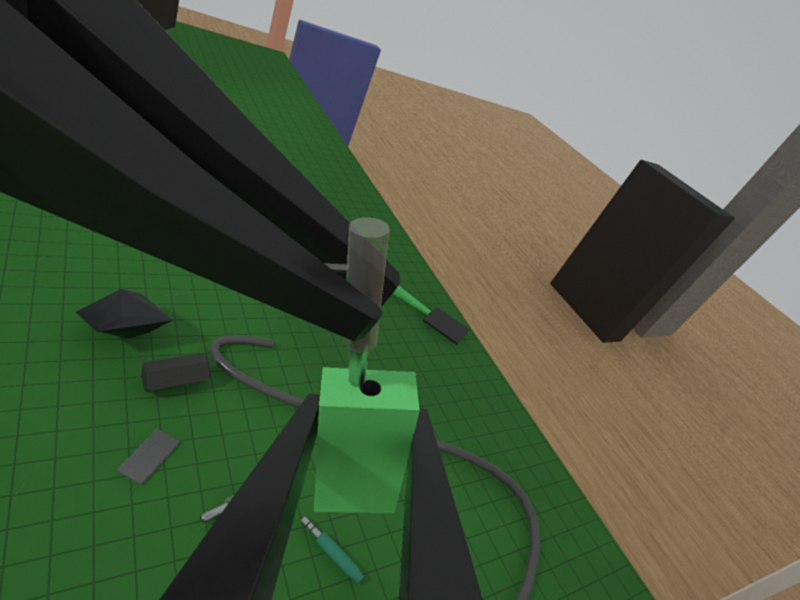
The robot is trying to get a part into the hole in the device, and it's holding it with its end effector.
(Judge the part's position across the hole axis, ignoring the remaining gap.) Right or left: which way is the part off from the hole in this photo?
It's off to the left.
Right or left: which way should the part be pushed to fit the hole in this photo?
It should be pushed to the right.
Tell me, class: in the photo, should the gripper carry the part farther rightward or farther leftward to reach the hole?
It should carry it farther rightward.
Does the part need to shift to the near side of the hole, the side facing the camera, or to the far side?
near
